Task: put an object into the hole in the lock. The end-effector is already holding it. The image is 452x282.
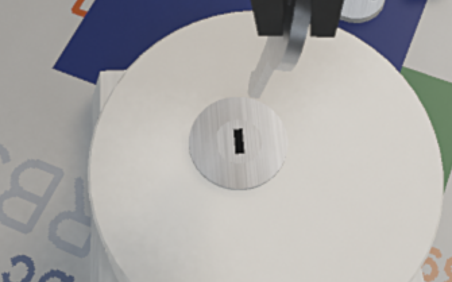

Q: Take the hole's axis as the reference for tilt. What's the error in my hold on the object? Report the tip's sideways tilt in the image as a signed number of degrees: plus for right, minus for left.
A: -8°

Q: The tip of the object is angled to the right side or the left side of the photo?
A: It is angled to the left side.

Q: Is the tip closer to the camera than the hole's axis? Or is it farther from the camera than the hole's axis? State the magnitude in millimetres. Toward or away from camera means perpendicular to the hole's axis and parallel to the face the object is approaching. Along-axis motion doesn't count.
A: 3.5 mm farther

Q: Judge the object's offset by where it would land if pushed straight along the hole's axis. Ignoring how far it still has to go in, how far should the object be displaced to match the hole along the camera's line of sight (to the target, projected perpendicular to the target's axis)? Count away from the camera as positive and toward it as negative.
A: -3.5 mm

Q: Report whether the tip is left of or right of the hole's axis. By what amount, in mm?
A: 1.0 mm right

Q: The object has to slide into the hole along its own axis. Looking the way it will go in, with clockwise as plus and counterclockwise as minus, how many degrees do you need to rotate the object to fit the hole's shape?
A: -8°

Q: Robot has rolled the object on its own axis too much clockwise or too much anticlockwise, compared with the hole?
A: clockwise

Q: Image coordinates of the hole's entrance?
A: [238, 141]

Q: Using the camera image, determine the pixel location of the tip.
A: [252, 90]

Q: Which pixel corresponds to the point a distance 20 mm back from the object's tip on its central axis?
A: [271, 51]

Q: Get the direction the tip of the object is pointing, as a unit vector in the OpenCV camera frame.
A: [-0.28, 0.47, 0.84]

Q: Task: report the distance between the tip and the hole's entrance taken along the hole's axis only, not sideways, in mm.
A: 26.3

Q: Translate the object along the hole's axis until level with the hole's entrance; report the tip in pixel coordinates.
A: [244, 130]

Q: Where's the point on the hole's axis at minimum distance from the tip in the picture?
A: [246, 101]
